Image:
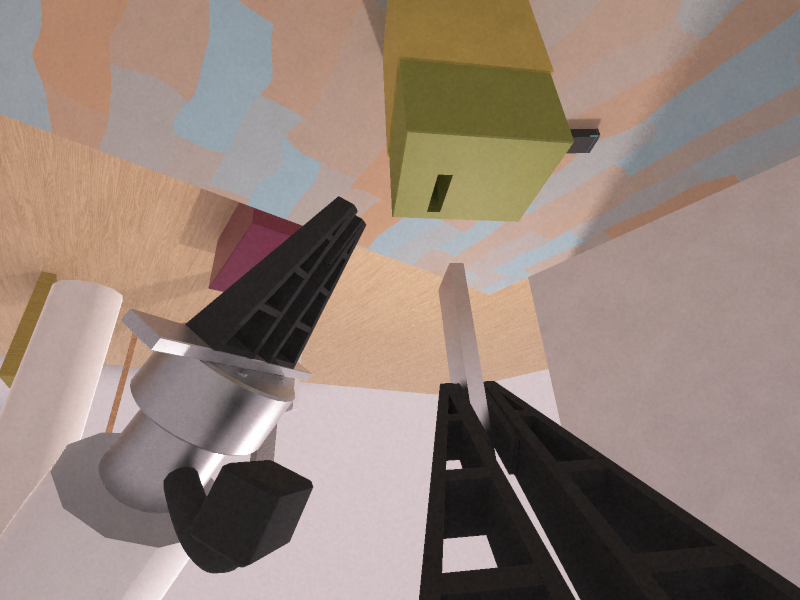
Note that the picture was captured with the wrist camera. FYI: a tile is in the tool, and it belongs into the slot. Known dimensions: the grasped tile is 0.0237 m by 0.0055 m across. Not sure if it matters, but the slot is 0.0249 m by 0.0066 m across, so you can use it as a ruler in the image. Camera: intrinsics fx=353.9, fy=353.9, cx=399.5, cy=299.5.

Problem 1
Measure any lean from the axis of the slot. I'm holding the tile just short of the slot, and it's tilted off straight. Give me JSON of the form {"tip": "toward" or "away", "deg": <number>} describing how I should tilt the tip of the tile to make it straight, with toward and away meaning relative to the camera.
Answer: {"tip": "away", "deg": 2}

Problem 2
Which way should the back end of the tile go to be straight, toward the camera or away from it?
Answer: Toward the camera, by 2°.

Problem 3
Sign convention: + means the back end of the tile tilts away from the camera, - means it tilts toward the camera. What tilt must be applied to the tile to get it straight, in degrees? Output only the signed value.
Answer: -2

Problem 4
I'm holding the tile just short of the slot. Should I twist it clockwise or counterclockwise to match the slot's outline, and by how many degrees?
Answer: Clockwise, 3 degrees.

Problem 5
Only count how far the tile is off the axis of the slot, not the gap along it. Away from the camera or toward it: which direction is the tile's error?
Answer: Toward the camera.

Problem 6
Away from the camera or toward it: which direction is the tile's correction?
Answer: Away from the camera.

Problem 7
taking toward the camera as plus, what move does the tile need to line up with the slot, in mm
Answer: -1 mm
